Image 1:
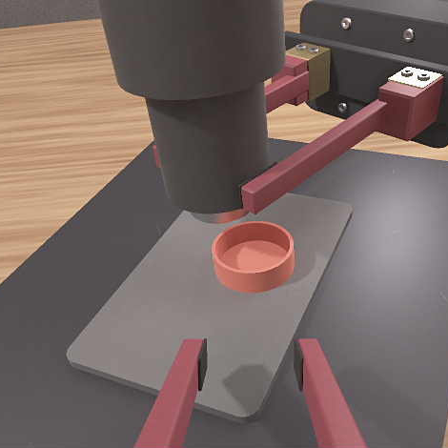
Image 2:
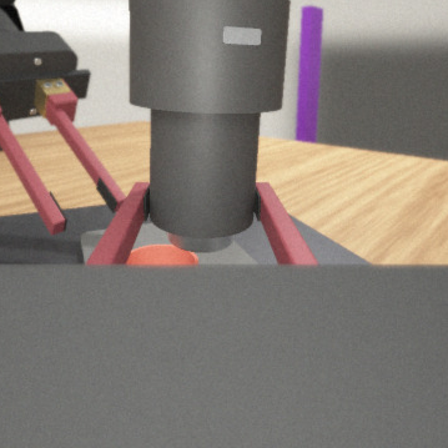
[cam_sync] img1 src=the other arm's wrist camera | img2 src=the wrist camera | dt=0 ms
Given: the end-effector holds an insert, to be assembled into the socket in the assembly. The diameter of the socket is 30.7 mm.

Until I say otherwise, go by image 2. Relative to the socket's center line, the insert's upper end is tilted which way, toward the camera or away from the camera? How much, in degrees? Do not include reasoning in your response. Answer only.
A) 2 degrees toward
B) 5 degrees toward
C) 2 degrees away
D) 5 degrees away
A
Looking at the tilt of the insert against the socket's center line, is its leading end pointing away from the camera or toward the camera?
away
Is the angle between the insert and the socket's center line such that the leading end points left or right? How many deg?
left, 2 degrees
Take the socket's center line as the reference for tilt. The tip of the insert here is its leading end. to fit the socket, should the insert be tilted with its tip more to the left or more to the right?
right
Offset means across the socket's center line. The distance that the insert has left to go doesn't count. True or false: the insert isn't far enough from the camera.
True
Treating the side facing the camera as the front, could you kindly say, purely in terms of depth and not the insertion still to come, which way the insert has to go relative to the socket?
Toward the back
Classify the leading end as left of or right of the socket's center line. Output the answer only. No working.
right
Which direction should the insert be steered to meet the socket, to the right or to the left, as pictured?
It should be steered to the left.
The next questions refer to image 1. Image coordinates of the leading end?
(221, 205)
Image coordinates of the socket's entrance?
(252, 245)
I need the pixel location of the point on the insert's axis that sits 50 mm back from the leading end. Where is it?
(203, 82)
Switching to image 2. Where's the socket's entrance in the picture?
(158, 261)
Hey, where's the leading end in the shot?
(200, 237)
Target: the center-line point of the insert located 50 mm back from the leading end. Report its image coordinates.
(205, 118)
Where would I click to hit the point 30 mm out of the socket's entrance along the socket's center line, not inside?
(157, 193)
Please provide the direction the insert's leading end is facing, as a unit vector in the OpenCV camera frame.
[-0.04, 0.98, 0.22]
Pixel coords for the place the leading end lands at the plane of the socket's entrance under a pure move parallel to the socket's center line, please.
(200, 263)
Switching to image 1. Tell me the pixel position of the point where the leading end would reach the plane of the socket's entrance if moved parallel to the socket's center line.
(224, 227)
